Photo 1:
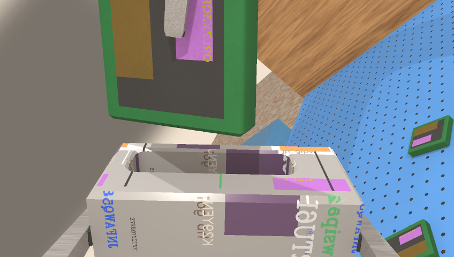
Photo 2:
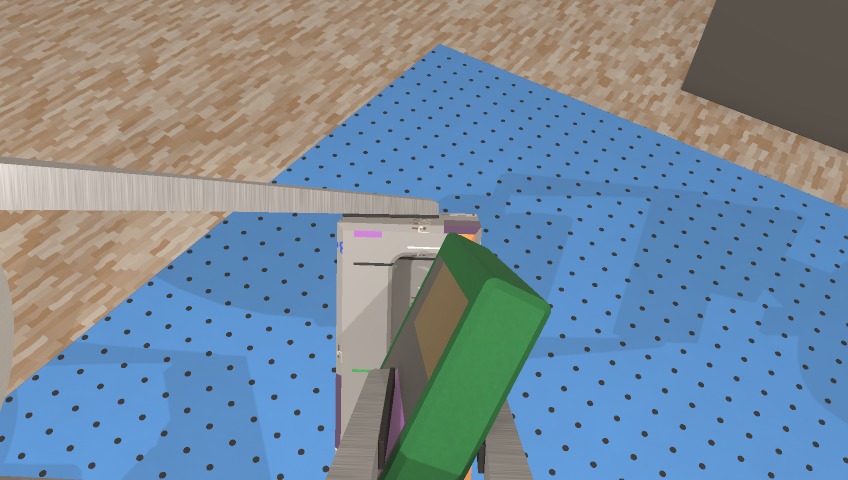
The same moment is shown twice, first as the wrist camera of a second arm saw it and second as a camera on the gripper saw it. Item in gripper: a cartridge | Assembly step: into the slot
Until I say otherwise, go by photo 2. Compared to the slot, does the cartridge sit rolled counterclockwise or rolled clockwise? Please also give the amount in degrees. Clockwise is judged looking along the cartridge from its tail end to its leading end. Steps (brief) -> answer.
Across its leading end, its midline runs from [406, 326] to [439, 342]
Matched to the slot, that would run from [404, 334] to [441, 334]
So it's rolled about 25° clockwise
So: Clockwise, 25°
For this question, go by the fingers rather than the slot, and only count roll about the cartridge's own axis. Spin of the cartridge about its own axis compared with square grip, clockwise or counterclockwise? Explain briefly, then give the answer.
Across its leading end, its midline runs from [406, 326] to [439, 342]
Square in the fingers, that would run from [404, 334] to [441, 334]
So it's rolled about 25° clockwise
So: Clockwise
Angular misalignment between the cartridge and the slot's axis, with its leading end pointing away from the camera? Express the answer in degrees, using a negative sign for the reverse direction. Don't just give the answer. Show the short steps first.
If it were straight, the cartridge would be seen about 17° from end-on
It's seen about 16° from end-on
Its tail end leans 17 - 16 = 1° towards the camera, so its leading end points away from the camera
So: 1
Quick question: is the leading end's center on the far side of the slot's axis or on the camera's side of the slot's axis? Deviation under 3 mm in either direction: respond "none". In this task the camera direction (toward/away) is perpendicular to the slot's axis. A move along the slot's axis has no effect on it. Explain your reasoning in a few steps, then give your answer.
Photo 2: leading end at [423, 334], slot at [420, 360]
Photo 1: leading end at [178, 123], slot at [211, 160]
Let g be the gap along the axis, d the offset away from photo 2's camera, and s the offset to the right in photo 2
s ≈ -0.1 mm
In photo 2 it looks -6.0 mm out along the axis: 0.32 g + 0.95 d = -6.0
In photo 1 it looks 11.8 mm out along the axis: 0.89 g - 0.05 d + 0.46 s = 11.8
Solving: g = 12.7 mm, d = -10.6 mm
So: Camera's side
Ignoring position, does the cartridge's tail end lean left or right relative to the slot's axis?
Right
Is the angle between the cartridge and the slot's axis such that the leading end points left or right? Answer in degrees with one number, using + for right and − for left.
-6
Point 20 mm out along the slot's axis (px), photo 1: [212, 103]
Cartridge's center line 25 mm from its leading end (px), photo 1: [175, 43]
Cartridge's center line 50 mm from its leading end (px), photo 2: [446, 419]
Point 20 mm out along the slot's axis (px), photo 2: [418, 390]
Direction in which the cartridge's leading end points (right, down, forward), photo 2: [-0.08, -0.14, 0.99]
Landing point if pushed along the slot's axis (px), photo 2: [424, 319]
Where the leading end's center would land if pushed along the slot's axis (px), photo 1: [179, 158]
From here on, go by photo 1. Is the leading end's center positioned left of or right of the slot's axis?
Left
